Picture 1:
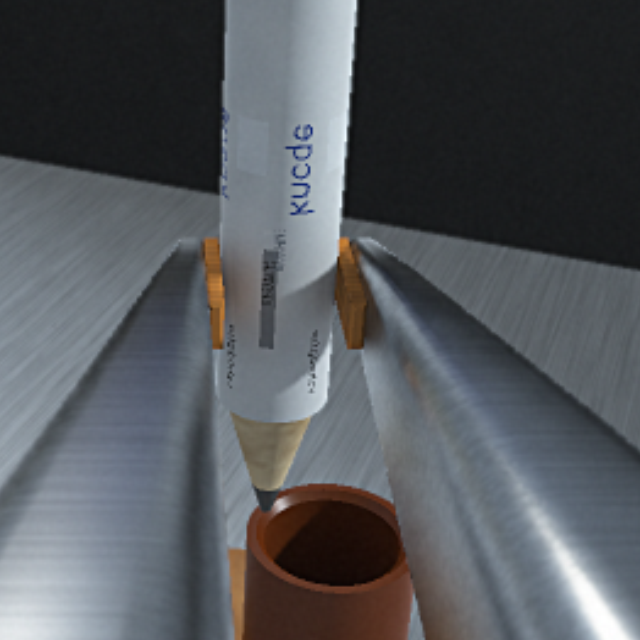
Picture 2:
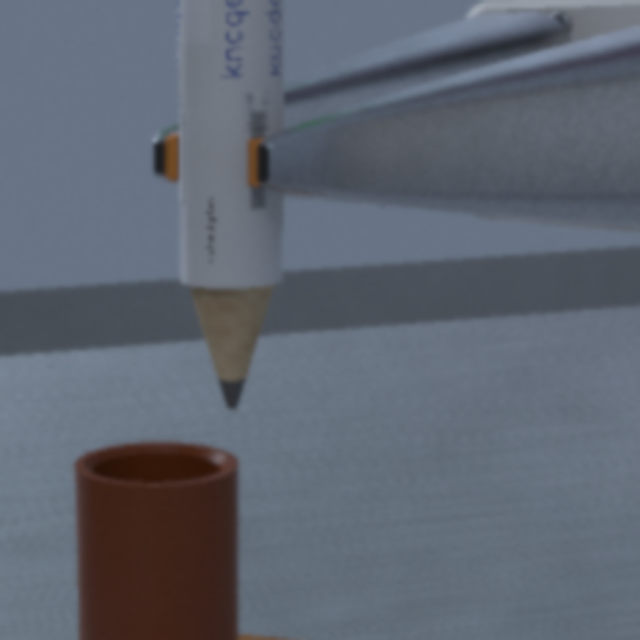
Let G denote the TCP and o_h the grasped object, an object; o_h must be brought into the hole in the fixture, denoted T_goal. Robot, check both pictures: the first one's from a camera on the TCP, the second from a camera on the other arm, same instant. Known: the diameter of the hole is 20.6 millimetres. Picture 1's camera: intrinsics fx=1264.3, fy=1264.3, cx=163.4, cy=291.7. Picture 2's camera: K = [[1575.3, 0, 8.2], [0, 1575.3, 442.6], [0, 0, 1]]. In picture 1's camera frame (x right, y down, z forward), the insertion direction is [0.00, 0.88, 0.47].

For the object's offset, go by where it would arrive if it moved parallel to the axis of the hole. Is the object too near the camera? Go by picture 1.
Yes
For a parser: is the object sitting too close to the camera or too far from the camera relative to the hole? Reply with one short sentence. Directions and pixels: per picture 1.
It is too close to the camera.
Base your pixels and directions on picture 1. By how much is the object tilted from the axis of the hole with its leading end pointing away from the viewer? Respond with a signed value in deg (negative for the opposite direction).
0
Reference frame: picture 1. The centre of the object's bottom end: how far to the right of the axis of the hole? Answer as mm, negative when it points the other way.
-9.9
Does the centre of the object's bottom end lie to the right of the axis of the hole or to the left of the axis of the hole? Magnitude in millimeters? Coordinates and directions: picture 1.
left, 9.9 mm
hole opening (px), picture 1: (332, 535)
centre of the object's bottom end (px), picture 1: (265, 509)
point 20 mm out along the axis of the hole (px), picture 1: (340, 425)
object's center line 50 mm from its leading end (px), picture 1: (281, 188)
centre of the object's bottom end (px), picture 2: (232, 408)
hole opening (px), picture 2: (156, 462)
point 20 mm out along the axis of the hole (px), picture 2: (154, 338)
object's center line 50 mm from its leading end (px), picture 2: (231, 74)
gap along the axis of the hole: 9.5 mm
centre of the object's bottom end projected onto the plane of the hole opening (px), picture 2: (232, 468)
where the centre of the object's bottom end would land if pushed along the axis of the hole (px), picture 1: (263, 561)
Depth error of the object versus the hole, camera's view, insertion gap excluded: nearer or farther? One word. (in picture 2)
nearer
